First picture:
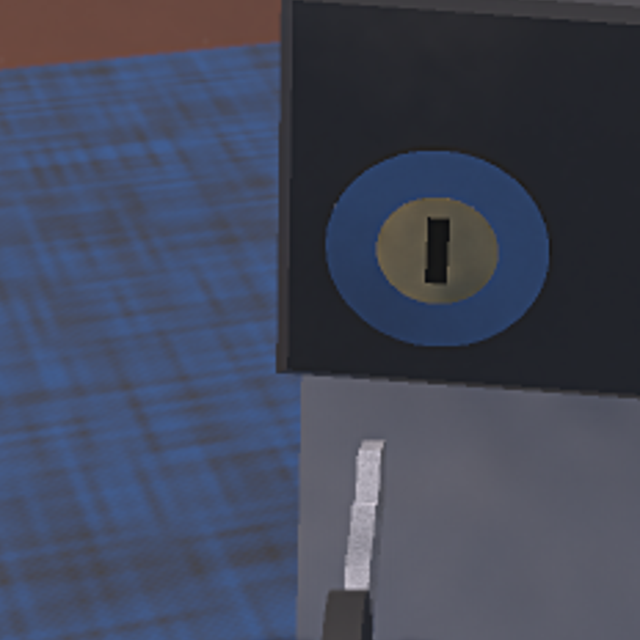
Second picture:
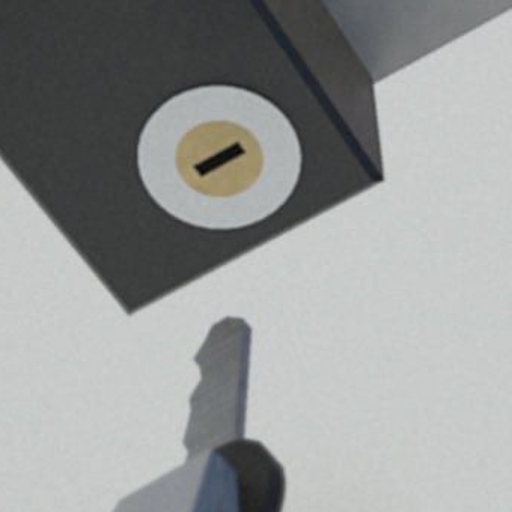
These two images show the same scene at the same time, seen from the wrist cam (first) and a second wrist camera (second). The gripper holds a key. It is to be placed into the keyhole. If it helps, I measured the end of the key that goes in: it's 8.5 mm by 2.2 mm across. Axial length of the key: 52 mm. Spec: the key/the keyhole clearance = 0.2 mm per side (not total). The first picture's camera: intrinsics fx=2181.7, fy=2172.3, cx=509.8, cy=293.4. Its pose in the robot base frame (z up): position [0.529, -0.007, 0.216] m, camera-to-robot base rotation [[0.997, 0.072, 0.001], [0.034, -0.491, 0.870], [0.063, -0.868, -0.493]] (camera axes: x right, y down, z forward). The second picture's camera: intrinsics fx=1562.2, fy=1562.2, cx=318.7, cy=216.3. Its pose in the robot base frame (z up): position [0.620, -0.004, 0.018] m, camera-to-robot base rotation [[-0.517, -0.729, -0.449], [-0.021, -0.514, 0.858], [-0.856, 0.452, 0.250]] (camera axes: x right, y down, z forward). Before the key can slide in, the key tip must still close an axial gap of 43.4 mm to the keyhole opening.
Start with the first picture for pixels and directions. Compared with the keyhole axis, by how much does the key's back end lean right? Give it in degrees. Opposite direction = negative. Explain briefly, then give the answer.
Tip at (374, 451)
30 mm back along its center line: (355, 635)
If it were straight, that would be at (344, 635)
The difference has a component of 11.3 px right
At about 11.16 px/mm, that's 11.3 / 11.16 = 1.0 mm
Its back end leans asin(1.0 / 30) = 2° that way, so its tip points left
Final answer: 2
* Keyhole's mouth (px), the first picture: (437, 251)
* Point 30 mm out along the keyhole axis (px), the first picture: (419, 383)
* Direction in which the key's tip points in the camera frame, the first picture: [0.00, -0.49, 0.87]
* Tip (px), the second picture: (224, 325)
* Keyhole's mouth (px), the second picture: (219, 159)
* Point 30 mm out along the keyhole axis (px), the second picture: (212, 257)
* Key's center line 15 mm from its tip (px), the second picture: (218, 387)
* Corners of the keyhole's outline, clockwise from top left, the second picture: (192, 165), (238, 140), (246, 152), (201, 177)
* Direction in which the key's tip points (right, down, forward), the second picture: [0.00, -0.49, 0.87]
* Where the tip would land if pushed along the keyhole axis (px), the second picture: (232, 175)
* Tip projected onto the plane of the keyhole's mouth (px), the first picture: (406, 250)
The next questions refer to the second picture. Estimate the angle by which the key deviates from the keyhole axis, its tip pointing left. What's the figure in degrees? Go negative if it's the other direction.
-1
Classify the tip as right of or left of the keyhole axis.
Right
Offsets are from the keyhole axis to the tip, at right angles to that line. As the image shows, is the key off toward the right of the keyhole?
Yes
